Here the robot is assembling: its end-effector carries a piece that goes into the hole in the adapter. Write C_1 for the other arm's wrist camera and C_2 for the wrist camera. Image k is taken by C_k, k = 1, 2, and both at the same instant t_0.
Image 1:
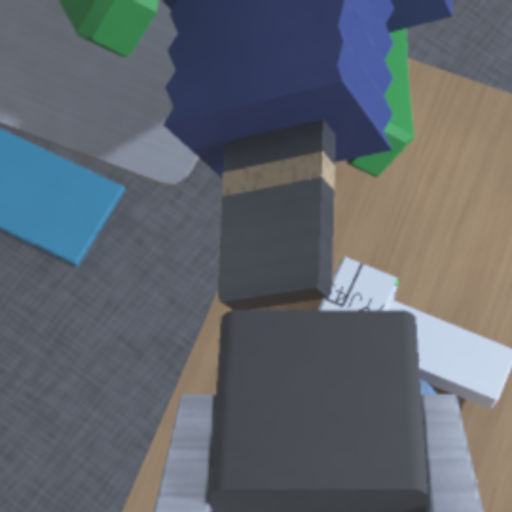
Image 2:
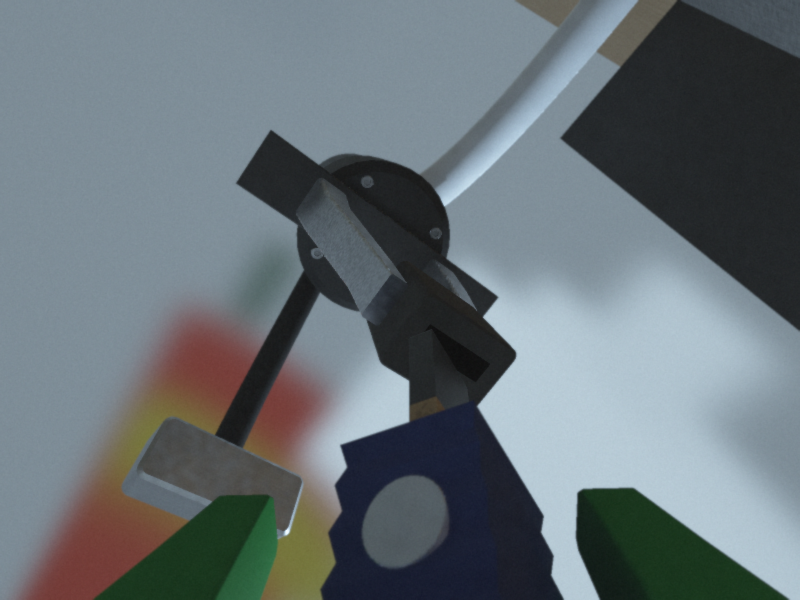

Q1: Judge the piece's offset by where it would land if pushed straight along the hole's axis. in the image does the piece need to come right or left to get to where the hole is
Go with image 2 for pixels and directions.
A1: right
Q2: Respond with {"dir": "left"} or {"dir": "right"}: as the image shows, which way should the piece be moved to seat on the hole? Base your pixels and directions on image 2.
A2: {"dir": "right"}
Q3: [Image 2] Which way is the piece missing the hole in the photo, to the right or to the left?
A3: It's missing it to the left.
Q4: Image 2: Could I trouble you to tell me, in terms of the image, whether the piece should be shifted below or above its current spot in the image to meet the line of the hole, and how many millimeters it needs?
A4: Below, 2.9 mm
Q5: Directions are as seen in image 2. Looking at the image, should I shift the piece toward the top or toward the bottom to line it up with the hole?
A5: Shift it toward the bottom of the image.
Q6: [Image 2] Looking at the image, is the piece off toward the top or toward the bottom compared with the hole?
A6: It's off toward the top of the image.
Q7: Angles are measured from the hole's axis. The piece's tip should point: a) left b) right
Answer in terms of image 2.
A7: a
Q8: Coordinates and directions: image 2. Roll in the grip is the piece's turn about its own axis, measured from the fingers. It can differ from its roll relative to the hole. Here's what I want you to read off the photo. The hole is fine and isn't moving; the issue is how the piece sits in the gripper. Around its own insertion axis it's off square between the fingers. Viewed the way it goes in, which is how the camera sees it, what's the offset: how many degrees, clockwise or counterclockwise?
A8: 24 degrees counterclockwise
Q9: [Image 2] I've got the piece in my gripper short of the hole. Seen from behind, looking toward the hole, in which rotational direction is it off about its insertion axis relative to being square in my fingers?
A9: Counter-clockwise
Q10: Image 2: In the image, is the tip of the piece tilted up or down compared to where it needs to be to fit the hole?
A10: up
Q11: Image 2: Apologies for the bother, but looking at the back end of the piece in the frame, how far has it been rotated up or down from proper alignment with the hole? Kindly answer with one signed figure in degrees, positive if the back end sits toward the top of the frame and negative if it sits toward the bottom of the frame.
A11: -16°
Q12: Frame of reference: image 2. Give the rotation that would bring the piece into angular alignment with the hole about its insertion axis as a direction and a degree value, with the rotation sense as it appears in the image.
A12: anticlockwise 24 deg
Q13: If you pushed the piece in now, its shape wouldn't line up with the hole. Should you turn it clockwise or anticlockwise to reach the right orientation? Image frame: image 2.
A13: Turn it anticlockwise.
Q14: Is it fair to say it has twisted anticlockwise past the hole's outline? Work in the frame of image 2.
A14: No
